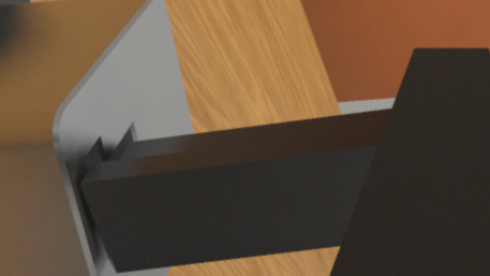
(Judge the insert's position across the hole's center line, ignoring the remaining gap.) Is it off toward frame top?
No

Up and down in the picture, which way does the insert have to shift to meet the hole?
Up

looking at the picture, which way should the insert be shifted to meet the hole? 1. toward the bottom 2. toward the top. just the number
2

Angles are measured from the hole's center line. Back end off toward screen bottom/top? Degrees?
Toward screen top, 3°

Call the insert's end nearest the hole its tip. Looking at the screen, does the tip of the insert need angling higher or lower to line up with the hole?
Higher

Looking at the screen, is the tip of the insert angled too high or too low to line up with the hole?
Too low

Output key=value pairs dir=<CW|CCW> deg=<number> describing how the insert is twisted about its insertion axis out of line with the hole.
dir=CCW deg=3

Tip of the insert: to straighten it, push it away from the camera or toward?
Toward

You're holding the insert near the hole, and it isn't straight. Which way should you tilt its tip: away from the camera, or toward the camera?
toward

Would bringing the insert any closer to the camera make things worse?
Yes
